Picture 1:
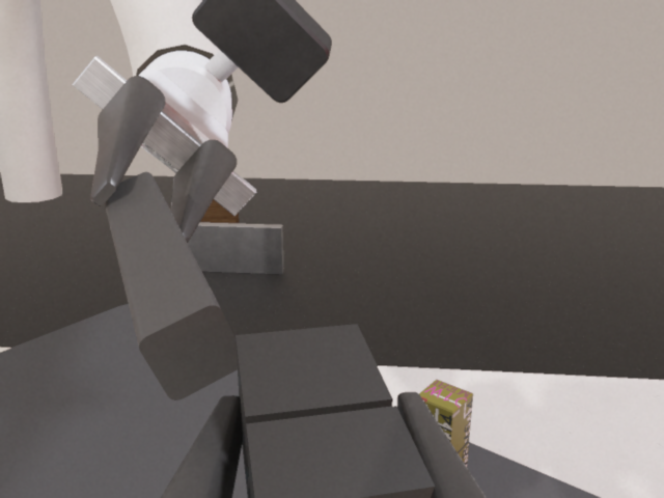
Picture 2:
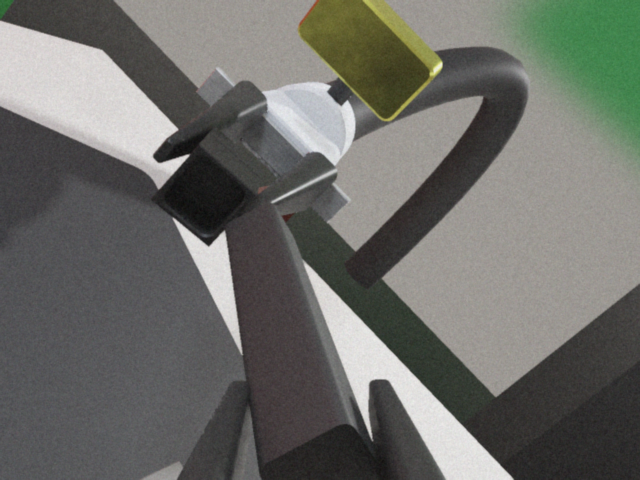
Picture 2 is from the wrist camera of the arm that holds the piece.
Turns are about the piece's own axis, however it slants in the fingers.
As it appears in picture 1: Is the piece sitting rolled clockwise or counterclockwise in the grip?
Clockwise
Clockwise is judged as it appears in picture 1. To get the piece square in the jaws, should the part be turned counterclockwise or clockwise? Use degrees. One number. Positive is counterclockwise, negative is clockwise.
26
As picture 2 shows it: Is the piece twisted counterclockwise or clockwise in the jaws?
Counterclockwise
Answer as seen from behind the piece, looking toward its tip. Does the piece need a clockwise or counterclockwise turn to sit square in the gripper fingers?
Clockwise
